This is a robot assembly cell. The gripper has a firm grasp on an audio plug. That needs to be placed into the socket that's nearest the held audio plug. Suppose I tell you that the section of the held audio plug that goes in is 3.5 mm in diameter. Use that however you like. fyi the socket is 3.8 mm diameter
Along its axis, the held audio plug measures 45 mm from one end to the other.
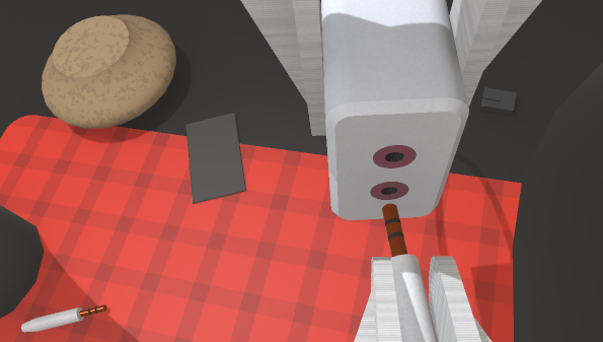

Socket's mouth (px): (389, 190)
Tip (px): (389, 206)
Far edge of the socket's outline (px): (389, 194)
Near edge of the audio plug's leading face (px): (388, 203)
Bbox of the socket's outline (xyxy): [381, 186, 397, 194]
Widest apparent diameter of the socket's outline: 17 px
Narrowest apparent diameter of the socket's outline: 8 px
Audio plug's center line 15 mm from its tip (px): (402, 266)
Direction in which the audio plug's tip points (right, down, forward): [-0.12, -0.81, 0.57]
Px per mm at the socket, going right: 4.5
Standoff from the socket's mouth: 2 mm
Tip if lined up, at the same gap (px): (390, 199)

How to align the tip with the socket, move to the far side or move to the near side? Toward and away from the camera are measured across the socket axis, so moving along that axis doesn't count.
Near side

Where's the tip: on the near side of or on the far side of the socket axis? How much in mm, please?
Far side, 3 mm

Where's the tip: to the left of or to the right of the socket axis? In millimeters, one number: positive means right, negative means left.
0

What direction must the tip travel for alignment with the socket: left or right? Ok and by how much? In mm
0 mm

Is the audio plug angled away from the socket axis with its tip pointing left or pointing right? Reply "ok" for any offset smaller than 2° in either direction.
Left

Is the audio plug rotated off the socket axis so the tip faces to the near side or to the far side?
Far side
